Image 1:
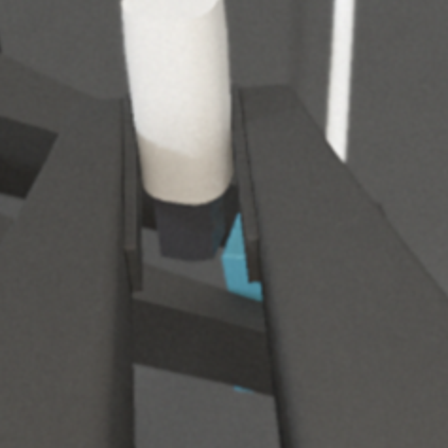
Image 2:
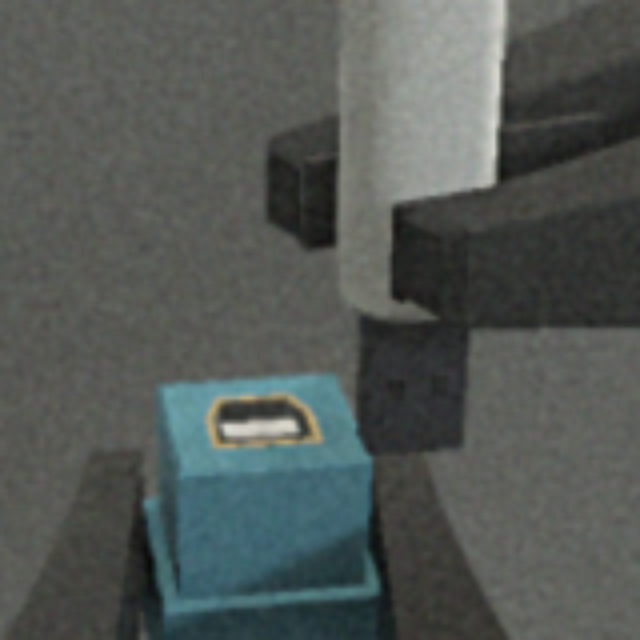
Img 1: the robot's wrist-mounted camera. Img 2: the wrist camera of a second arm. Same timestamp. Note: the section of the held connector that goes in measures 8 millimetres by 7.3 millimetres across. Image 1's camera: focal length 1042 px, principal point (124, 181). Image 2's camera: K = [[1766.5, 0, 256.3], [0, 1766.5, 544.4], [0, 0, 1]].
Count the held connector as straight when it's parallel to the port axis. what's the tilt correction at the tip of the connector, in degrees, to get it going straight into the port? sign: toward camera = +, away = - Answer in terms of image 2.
-5°

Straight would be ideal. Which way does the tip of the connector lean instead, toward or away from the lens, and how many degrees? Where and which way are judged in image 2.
Toward the lens, 5°
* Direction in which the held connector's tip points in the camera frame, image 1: [0.11, 0.76, 0.64]
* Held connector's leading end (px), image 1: (194, 242)
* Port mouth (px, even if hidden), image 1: (289, 220)
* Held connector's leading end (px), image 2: (404, 435)
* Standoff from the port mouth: 3.8 mm
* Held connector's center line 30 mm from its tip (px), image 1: (178, 64)
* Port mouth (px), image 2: (260, 420)

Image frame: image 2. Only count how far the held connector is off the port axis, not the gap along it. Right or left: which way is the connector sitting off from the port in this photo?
right

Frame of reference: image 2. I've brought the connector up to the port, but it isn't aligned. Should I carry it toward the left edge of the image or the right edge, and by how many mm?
The left edge, 12.3 mm
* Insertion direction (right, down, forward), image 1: [0.20, 0.77, 0.61]
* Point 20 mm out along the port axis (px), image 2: (263, 205)
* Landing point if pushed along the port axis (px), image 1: (198, 262)
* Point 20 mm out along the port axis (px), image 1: (274, 108)
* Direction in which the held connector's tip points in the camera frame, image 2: [0.00, 0.88, 0.47]
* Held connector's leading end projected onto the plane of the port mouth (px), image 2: (402, 475)

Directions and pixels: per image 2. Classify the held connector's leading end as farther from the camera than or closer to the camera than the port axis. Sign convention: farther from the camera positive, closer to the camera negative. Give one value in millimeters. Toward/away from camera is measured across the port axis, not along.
-8.3

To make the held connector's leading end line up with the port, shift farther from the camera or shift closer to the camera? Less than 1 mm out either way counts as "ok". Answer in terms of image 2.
Farther
